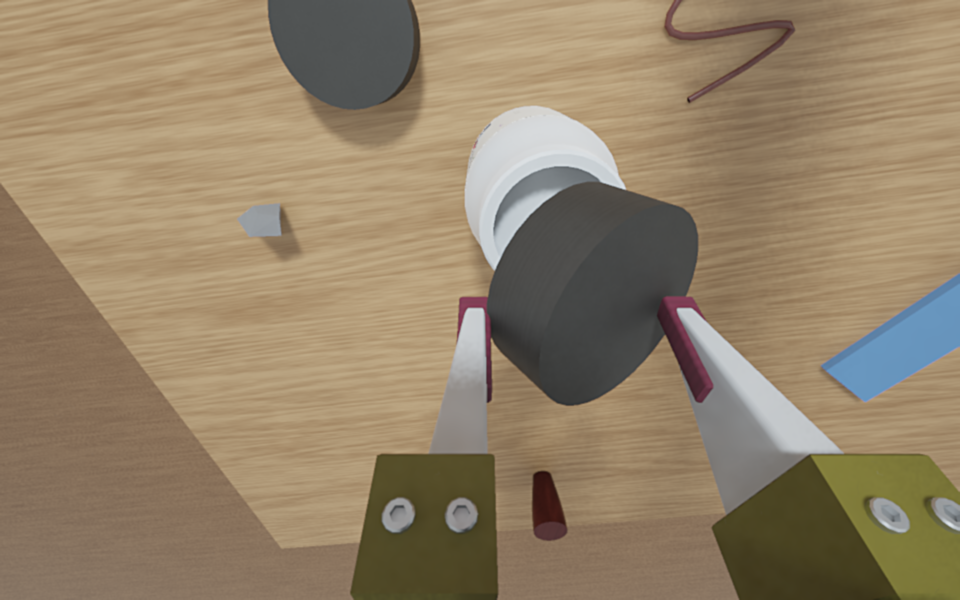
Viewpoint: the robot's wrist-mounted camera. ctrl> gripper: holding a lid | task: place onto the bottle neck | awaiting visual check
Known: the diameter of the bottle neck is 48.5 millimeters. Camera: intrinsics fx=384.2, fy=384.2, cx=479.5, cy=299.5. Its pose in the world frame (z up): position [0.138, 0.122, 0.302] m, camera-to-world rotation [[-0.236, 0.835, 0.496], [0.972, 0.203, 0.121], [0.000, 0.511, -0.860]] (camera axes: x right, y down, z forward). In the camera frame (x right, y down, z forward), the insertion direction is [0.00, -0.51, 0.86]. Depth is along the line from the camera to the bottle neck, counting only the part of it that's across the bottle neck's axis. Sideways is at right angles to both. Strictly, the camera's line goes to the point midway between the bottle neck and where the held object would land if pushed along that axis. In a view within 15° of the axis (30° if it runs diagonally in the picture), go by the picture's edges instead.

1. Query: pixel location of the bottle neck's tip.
[555, 230]
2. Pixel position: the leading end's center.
[566, 280]
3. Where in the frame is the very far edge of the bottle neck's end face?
[579, 286]
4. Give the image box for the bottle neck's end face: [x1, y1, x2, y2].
[483, 154, 628, 292]
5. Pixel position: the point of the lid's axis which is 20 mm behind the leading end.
[624, 314]
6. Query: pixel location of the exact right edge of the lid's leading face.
[631, 215]
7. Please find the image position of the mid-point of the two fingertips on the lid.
[574, 305]
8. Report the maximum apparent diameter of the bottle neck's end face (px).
150 px
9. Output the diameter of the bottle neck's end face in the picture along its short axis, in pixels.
134 px
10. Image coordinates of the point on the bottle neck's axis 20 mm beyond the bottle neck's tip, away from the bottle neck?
[567, 255]
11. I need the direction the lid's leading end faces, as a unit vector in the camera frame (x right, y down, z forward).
[-0.55, -0.46, 0.70]
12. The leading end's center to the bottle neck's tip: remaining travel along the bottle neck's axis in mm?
22.5 mm
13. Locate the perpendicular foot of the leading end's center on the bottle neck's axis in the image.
[568, 259]
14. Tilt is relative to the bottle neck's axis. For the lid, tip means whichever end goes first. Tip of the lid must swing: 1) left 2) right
2
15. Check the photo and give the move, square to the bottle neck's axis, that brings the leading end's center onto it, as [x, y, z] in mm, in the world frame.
[-6.1, -1.5, 0.0]
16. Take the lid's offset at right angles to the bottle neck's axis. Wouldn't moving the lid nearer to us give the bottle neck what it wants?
Yes
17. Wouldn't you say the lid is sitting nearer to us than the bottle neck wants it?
No
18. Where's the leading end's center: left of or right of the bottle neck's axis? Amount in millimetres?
Left, 2.8 mm
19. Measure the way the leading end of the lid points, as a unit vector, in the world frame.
[0.10, -0.54, -0.84]
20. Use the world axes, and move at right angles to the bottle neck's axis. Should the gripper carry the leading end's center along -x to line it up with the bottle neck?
Yes
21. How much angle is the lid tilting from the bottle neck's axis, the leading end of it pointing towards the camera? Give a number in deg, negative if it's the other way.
19
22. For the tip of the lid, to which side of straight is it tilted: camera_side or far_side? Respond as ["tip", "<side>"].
["tip", "camera_side"]
